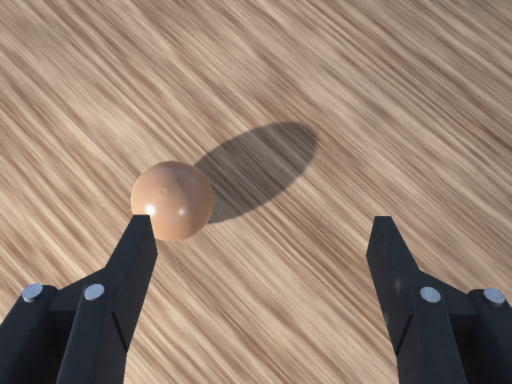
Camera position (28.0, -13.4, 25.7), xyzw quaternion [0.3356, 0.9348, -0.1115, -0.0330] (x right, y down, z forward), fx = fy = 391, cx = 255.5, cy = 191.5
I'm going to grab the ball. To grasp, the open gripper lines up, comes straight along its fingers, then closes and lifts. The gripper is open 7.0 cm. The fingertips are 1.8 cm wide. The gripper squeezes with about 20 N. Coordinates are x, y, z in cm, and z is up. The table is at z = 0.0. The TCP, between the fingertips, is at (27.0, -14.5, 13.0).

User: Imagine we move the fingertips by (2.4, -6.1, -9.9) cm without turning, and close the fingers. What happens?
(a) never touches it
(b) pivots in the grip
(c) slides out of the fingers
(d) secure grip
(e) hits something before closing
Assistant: d
